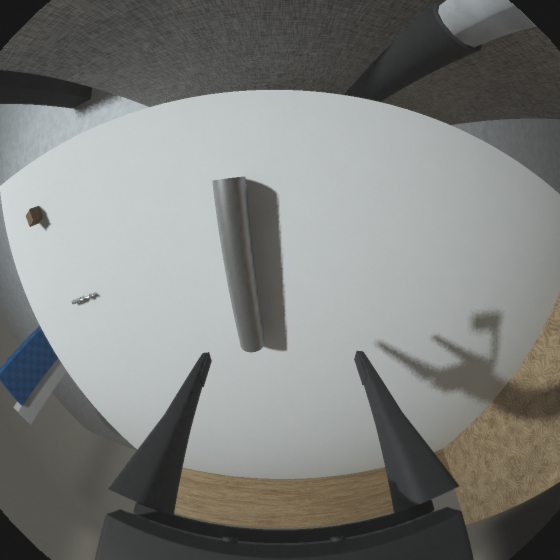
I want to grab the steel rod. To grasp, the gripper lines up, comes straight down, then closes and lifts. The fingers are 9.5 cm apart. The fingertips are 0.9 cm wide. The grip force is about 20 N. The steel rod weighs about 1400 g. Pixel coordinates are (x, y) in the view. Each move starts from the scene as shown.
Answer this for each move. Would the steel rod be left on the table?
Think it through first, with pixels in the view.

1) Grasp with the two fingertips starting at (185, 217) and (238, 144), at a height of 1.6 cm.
Way in: clear.
The fingers overlap it by 0.9 cm from their tips.
They meet a corner or a slope.
That's too steep for friction to hold.
Answer: Yes.

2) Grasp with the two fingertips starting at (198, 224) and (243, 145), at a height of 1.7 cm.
Way in: clear.
The fingers overlap it by 1.7 cm from their tips.
They meet a corner or a slope.
That's too steep for friction to hold.
Answer: Yes.
